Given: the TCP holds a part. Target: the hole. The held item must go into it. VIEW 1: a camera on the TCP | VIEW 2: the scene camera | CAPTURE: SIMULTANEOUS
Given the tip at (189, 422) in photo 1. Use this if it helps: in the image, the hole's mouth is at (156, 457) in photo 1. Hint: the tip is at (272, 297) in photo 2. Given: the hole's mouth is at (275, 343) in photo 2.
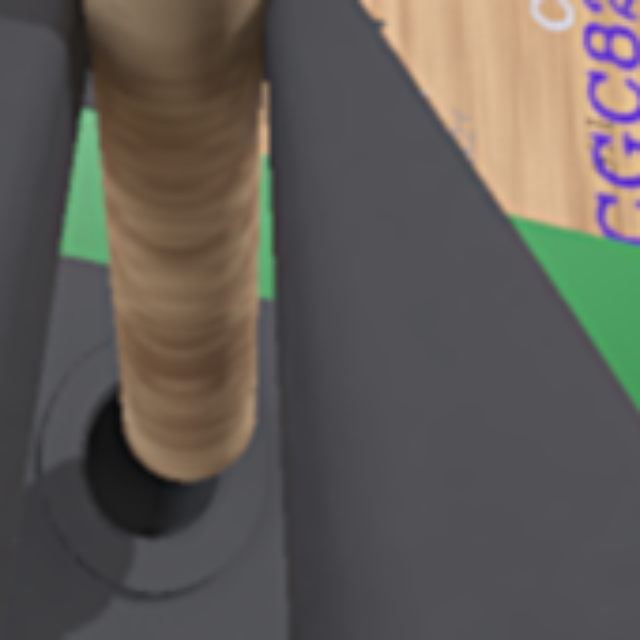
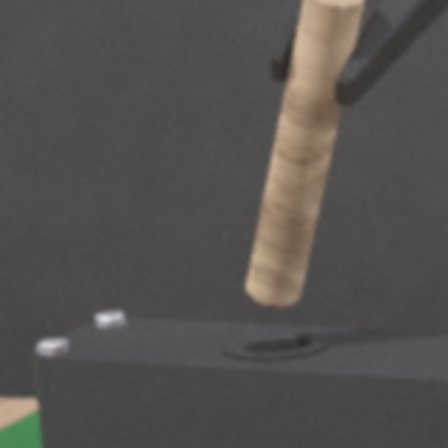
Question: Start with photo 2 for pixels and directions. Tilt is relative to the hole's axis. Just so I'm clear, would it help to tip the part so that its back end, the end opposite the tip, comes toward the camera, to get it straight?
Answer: No
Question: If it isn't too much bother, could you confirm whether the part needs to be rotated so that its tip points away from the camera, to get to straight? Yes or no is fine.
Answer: No
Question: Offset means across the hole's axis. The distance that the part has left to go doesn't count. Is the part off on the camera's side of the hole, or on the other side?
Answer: the camera's side
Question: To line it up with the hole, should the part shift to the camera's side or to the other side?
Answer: the other side
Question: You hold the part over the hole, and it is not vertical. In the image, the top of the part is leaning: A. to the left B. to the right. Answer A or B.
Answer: B
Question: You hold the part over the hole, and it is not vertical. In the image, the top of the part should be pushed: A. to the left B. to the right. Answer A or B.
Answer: A
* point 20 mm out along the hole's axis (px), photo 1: (239, 426)
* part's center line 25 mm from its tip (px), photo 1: (184, 272)
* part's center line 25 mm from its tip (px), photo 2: (293, 194)
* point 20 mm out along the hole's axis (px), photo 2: (268, 247)
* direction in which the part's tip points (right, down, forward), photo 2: [-0.08, 0.80, 0.60]
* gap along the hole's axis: 10.1 mm
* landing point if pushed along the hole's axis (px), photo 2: (275, 345)
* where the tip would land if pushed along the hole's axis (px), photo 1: (151, 438)
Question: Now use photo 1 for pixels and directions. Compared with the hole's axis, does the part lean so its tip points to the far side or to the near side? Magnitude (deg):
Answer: 14° to the far side
